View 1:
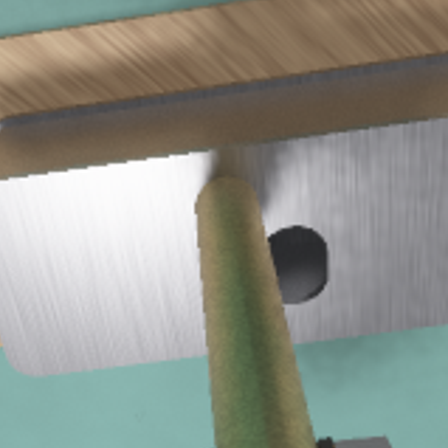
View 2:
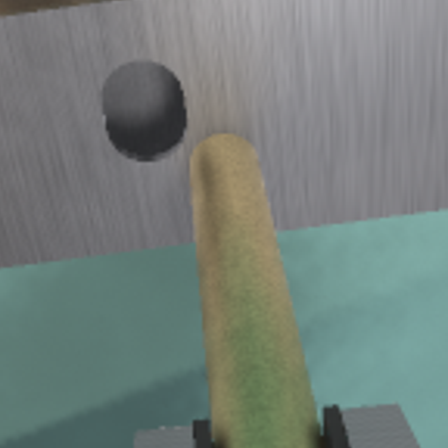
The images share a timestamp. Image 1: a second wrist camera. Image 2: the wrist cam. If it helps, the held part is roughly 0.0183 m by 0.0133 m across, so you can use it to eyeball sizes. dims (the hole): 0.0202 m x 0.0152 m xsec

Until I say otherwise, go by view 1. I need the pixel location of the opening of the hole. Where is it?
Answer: (293,266)
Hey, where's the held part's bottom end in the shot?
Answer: (227,214)
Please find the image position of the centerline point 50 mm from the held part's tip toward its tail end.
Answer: (250,359)
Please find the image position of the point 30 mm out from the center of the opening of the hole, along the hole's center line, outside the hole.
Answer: (316,347)
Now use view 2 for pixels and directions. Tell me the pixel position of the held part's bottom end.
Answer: (224,174)
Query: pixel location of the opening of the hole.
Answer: (144,113)
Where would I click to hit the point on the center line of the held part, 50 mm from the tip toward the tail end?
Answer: (250,337)
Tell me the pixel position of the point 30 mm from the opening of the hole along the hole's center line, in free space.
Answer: (144,192)
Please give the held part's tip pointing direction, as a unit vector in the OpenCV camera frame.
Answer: [-0.03, -0.56, 0.83]
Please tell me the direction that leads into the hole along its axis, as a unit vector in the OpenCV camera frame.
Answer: [-0.03, -0.56, 0.83]
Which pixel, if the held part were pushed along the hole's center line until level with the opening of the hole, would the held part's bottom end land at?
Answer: (224,174)
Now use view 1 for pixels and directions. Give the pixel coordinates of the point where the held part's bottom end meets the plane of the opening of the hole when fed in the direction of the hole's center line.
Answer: (227,214)
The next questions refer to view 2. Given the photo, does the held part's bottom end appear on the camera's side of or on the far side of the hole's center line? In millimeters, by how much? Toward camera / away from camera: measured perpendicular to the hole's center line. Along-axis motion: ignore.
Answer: far side, 14.1 mm
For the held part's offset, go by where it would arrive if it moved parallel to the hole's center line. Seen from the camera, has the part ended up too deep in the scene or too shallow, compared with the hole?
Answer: Too deep
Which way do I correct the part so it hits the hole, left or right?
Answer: left
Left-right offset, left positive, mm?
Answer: -13.9 mm
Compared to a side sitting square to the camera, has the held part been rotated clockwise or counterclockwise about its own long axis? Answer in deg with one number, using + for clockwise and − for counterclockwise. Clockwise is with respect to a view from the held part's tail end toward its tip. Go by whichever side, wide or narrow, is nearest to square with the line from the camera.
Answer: +3
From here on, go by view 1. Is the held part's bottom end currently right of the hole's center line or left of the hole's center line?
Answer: left
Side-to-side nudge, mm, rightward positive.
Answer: 11.4 mm
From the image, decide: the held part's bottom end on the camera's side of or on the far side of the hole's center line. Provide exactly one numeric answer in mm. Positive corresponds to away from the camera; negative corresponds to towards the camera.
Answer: -16.2
